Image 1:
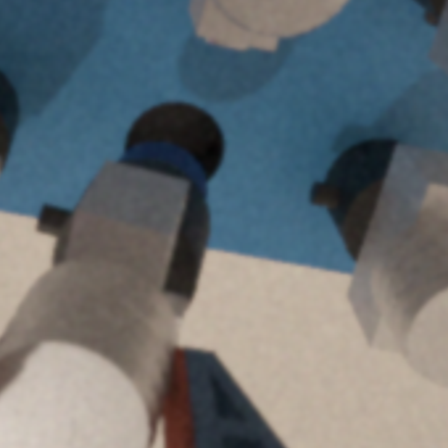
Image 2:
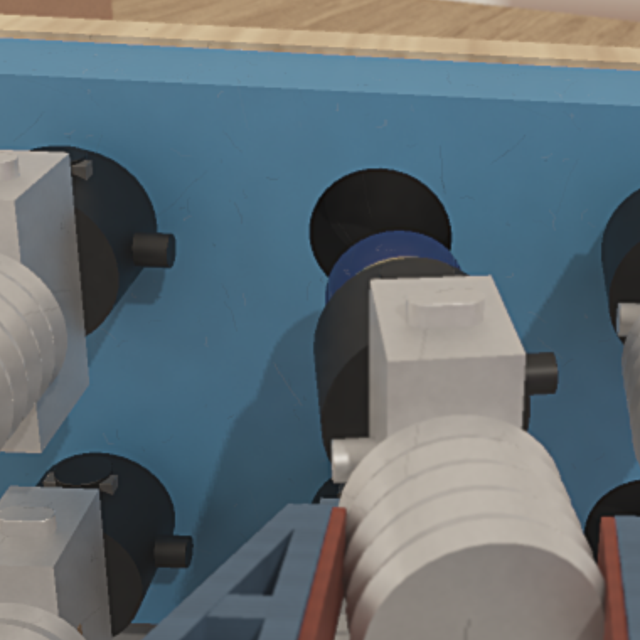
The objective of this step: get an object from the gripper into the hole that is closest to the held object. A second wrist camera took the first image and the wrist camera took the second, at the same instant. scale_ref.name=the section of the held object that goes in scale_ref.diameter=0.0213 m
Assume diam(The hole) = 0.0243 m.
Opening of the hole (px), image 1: (174, 148)
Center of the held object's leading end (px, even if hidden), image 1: (158, 187)
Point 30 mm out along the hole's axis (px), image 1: (183, 204)
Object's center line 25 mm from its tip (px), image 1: (137, 237)
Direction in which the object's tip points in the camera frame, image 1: [0.18, -0.31, 0.93]
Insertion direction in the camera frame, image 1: [-0.02, -0.36, 0.93]
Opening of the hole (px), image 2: (380, 235)
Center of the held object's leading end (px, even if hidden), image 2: (395, 293)
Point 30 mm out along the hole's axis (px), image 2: (357, 310)
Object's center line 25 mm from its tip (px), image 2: (415, 370)
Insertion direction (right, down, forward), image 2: [-0.02, -0.36, 0.93]
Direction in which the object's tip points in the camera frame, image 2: [-0.22, -0.36, 0.91]
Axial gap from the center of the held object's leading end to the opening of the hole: 23.5 mm
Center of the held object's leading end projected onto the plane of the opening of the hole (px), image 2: (409, 236)
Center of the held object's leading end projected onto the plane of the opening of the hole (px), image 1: (154, 145)
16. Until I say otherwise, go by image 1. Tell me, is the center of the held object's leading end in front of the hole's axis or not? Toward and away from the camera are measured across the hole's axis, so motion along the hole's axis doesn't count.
Yes
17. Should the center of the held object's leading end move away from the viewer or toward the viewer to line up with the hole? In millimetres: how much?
1.6 mm away
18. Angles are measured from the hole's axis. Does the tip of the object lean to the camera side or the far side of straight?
It leans to the far side, by 4°.
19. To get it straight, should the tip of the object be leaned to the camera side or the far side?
Lean it 4° to the camera side.
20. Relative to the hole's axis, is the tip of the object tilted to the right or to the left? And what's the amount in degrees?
11 degrees right
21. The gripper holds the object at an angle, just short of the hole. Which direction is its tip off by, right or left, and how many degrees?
Right, 11 degrees
